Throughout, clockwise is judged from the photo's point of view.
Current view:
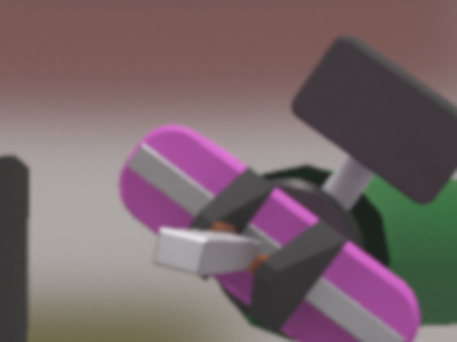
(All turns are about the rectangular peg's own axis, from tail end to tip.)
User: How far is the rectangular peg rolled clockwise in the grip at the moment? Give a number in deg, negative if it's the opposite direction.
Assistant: -23
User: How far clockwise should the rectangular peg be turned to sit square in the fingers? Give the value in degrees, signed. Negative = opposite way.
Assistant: +23
